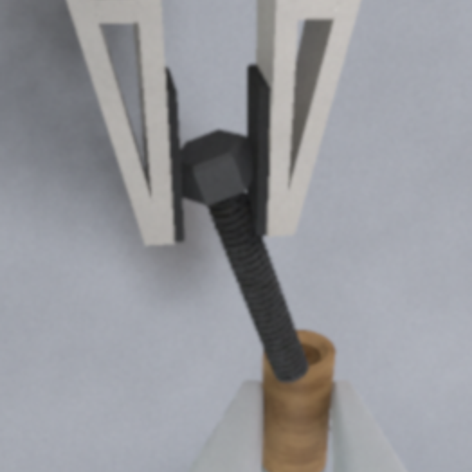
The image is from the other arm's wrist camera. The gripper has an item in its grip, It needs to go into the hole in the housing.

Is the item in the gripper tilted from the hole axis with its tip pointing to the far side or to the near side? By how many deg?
5 degrees to the far side
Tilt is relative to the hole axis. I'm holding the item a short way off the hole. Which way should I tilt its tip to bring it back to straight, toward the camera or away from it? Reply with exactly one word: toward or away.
toward
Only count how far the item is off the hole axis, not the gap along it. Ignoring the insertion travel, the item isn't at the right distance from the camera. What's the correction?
Move it farther from the camera.
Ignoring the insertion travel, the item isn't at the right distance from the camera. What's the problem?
It's too close to the camera.
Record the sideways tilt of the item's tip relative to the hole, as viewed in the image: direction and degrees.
Right, 18°
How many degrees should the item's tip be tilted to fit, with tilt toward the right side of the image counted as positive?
-18°
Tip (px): (292, 371)
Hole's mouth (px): (299, 349)
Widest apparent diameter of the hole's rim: 44 px
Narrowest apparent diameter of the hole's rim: 25 px
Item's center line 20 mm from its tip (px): (254, 271)
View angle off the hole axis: 55 degrees
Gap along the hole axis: 1.0 mm
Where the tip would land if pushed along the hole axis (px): (291, 376)
